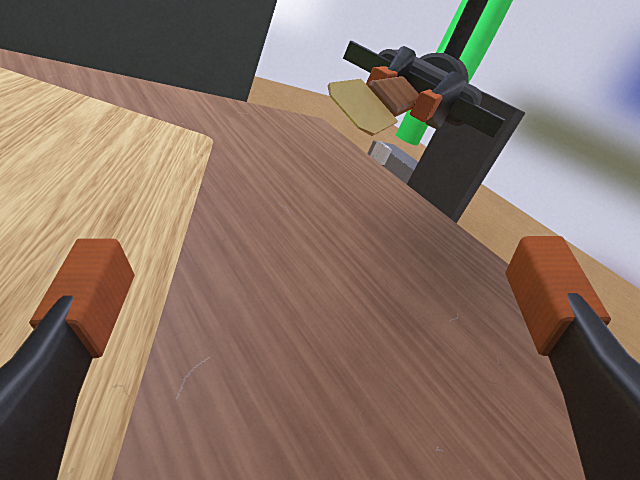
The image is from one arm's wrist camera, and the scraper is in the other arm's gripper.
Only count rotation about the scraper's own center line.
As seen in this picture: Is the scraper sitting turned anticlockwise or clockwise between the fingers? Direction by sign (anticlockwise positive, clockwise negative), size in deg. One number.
-20

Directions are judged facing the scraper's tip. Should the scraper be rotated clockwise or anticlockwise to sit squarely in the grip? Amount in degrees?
20° anticlockwise
